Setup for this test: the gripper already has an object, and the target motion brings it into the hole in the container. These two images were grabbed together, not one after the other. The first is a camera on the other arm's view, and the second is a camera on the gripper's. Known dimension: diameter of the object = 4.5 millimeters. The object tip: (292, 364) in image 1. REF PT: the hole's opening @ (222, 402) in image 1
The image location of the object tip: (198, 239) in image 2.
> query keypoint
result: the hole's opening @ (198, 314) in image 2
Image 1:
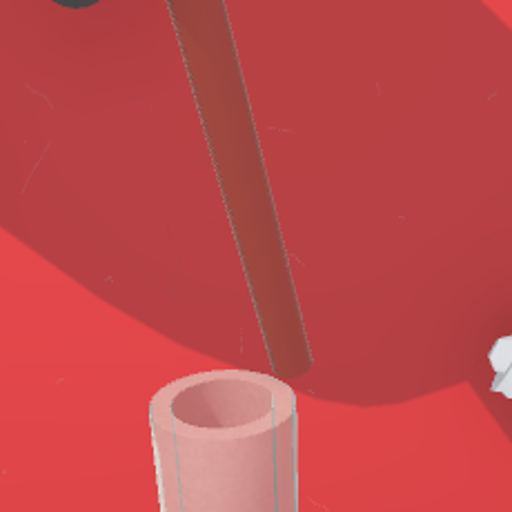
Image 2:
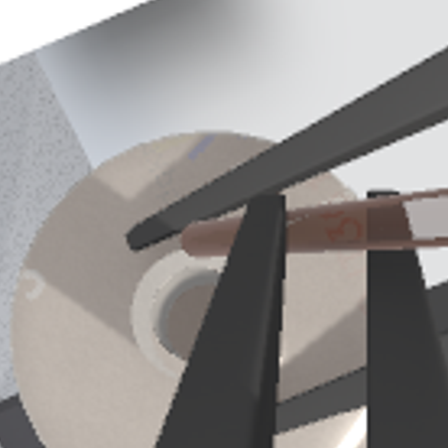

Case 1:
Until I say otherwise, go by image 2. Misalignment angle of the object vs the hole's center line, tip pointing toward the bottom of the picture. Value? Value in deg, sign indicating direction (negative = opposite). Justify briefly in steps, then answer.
Tip at (198, 239)
50 mm back along its center line: (338, 227)
If it were straight, that would be at (172, 181)
The difference has a component of 42.3 px toward the bottom of the picture
At about 10.98 px/mm, that's 42.3 / 10.98 = 3.9 mm
Its back end leans asin(3.9 / 50) = 4° that way, so its tip points toward the top of the picture
=> -4
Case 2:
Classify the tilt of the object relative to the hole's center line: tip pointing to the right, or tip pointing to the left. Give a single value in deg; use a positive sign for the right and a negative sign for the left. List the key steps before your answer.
Tip at (198, 239)
50 mm back along its center line: (338, 227)
If it were straight, that would be at (172, 181)
The difference has a component of 165.3 px to the right
At about 11.06 px/mm, that's 165.3 / 11.06 = 14.9 mm
Its back end leans asin(14.9 / 50) = 17° that way, so its tip points to the left
=> -17
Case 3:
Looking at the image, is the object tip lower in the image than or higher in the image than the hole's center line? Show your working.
Tip at (198, 239), hole at (198, 314)
Gap along the axis ≈ 6.3 mm
Pushed straight in, it lands at (200, 244)
Its miss has a component of 69.5 px toward the top of the picture
Scale that way ≈ 7.83 px/mm
Offset = 69.5 / 7.83 = 8.9 mm
=> Higher
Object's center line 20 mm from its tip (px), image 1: (249, 203)
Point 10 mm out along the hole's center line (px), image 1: (217, 322)
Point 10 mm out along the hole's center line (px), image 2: (194, 309)
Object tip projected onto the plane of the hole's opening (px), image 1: (293, 415)
